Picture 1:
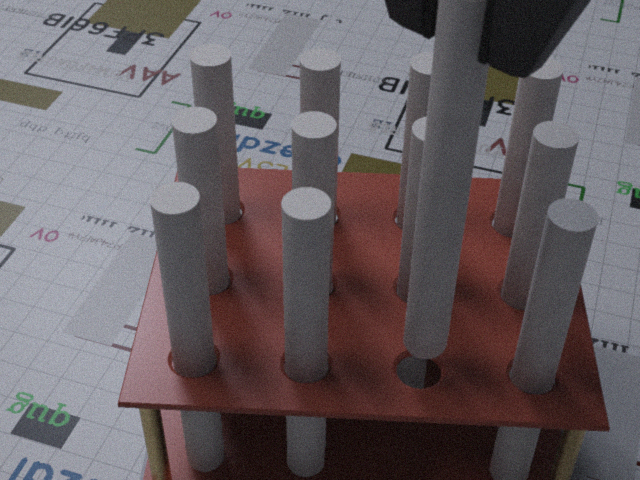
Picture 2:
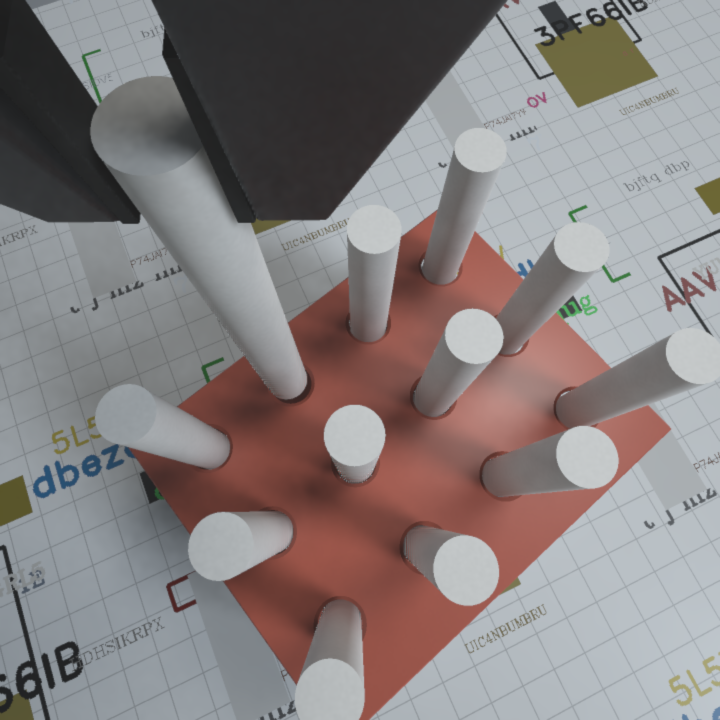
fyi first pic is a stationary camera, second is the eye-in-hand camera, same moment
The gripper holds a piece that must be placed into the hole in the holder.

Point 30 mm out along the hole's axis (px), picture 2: (274, 350)
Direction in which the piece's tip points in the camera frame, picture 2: [-0.01, 0.27, 0.96]
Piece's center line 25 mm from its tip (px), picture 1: (434, 267)
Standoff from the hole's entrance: 7.8 mm
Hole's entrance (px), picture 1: (419, 368)
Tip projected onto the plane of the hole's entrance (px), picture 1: (421, 365)
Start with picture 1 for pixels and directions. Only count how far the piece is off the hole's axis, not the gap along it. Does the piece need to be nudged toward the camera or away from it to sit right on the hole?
Toward it
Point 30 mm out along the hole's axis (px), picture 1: (430, 279)
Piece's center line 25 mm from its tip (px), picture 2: (272, 351)
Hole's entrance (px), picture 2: (291, 383)
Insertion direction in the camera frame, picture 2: [-0.01, 0.27, 0.96]
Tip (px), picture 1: (424, 344)
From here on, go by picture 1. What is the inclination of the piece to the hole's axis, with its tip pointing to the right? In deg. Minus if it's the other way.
0
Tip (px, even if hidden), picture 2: (287, 380)
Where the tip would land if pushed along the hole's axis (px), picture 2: (291, 387)
